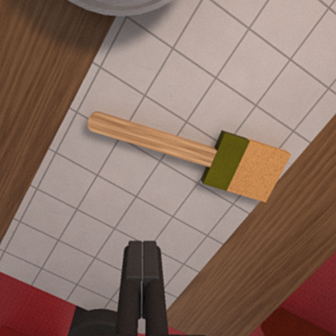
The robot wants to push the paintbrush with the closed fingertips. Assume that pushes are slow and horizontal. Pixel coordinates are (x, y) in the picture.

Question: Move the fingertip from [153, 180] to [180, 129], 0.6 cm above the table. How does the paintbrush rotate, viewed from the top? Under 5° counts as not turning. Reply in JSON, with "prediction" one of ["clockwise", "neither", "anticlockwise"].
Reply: {"prediction": "clockwise"}
